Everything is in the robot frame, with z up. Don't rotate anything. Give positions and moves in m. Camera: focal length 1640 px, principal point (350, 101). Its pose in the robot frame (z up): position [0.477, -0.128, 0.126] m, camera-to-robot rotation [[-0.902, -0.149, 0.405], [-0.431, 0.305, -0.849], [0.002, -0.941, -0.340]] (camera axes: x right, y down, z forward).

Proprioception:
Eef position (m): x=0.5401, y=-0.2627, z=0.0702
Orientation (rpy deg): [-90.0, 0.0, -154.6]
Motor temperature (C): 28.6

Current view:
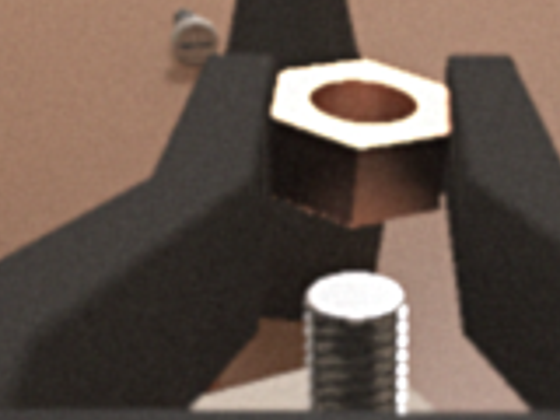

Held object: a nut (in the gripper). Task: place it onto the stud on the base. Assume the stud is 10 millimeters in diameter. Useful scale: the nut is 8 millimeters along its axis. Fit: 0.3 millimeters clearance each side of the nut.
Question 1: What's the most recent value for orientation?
[-90.0, 0.0, -154.6]

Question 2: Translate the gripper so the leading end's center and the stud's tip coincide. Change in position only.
x=0.0002, y=-0.0006, z=-0.0123
